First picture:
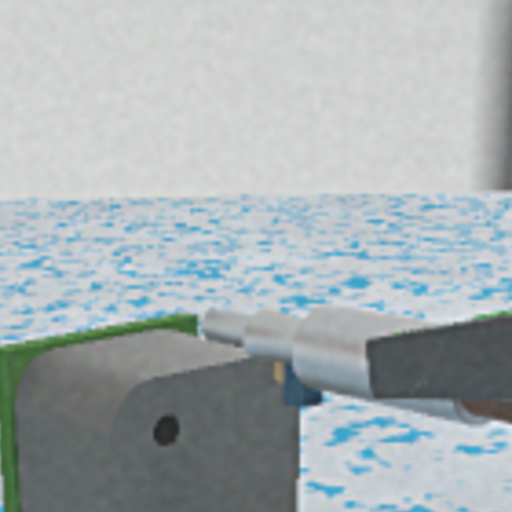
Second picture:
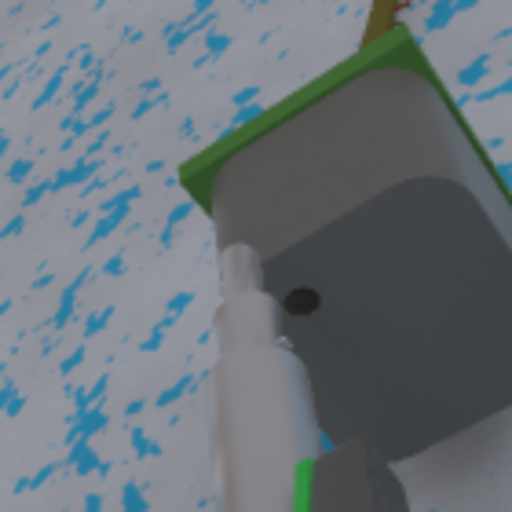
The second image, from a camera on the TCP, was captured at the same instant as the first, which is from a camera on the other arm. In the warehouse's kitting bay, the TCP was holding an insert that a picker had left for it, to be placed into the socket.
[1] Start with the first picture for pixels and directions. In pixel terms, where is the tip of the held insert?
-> [213, 324]

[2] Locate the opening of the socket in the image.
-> [167, 431]

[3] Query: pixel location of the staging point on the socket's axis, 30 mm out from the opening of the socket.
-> [280, 470]

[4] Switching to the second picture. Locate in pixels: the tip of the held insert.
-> [238, 259]

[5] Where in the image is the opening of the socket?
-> [302, 302]

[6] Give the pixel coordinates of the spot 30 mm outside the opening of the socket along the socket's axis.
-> [328, 442]

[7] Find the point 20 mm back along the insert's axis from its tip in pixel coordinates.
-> [252, 354]

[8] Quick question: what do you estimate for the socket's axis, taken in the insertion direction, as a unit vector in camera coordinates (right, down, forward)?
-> [-0.13, -0.69, 0.71]

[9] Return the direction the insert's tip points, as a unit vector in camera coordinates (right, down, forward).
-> [-0.14, -0.67, 0.73]

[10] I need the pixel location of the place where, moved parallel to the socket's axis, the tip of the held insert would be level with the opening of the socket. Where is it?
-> [232, 209]

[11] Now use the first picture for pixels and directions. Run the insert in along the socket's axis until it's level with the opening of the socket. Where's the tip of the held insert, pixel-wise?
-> [169, 314]

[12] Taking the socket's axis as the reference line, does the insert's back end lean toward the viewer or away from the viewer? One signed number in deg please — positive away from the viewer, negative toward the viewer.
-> 0

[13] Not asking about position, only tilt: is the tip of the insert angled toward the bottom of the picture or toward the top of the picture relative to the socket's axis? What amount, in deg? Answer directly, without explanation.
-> 1 degree down

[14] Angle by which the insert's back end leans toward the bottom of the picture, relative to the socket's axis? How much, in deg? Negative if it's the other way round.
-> -1

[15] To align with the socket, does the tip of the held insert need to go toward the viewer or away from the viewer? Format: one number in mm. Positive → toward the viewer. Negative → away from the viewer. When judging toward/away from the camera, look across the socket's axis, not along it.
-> -6.6

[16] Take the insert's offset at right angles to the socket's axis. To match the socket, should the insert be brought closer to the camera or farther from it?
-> Farther
